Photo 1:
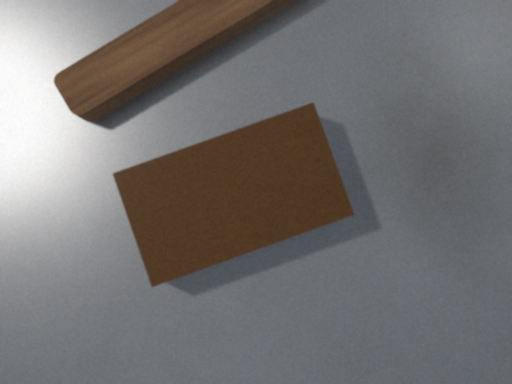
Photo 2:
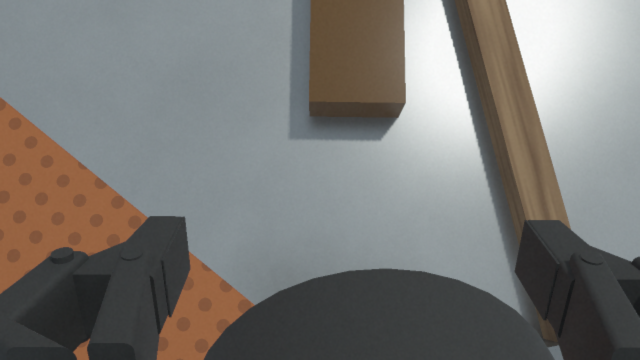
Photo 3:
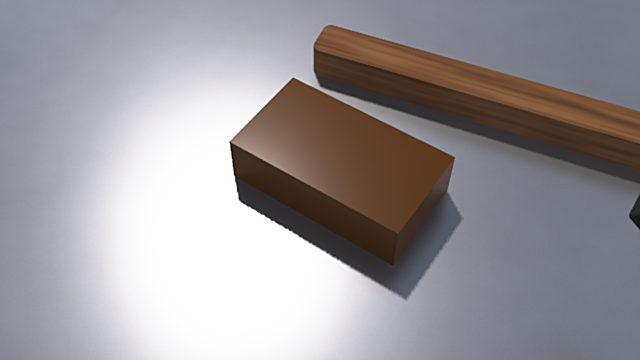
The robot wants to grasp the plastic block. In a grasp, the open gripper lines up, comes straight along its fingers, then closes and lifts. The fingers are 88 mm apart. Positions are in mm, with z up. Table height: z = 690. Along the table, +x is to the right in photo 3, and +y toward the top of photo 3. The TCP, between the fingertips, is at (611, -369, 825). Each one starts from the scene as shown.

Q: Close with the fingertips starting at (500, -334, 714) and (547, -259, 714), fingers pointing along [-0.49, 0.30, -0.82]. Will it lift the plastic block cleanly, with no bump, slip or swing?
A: Yes

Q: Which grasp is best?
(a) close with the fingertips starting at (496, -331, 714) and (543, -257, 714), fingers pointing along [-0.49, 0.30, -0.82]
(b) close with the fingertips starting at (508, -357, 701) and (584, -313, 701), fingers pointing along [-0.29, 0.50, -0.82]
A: (a)

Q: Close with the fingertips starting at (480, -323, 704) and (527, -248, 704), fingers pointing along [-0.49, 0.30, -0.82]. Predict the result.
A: It's held firmly, and lifts cleanly.

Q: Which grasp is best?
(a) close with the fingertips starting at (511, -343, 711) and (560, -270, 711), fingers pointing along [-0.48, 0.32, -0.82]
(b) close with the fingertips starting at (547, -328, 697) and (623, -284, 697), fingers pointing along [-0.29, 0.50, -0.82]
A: (a)

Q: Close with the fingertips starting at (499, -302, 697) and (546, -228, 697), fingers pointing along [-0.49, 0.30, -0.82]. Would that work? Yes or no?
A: No

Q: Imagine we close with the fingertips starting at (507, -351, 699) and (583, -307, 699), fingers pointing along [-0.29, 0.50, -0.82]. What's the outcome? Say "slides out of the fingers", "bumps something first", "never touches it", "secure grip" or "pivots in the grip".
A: slides out of the fingers

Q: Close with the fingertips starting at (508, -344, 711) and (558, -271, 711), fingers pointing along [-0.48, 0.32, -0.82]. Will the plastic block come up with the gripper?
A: Yes.

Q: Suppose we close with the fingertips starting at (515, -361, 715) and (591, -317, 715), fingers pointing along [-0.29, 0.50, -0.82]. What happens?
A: The fingers miss it, and close on air.

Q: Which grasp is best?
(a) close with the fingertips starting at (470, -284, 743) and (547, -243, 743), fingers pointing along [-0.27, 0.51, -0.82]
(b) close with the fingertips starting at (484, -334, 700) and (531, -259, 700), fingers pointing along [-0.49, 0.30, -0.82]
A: (b)

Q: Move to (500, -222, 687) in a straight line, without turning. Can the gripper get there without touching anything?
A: No
